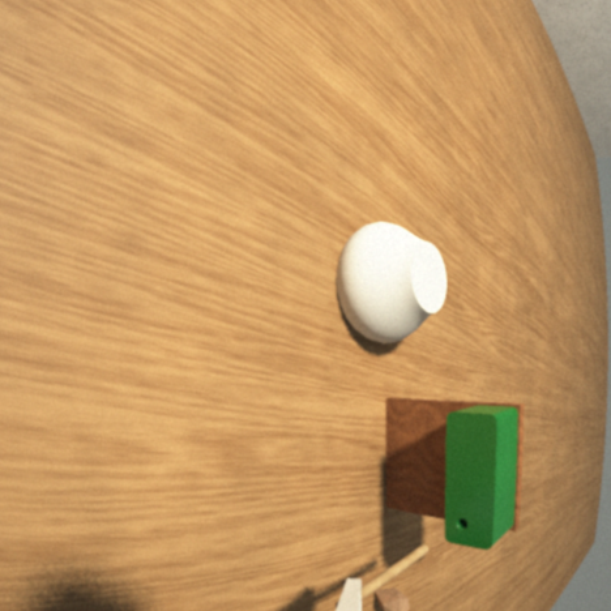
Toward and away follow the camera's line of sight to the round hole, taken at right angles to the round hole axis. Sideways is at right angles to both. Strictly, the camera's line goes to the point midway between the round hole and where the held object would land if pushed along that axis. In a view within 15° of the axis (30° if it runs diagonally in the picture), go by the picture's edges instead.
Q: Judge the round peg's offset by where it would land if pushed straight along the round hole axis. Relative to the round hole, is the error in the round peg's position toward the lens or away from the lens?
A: Away from the lens
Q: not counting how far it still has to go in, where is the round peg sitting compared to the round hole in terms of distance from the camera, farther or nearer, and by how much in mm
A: farther, 24.1 mm
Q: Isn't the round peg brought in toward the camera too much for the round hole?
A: No
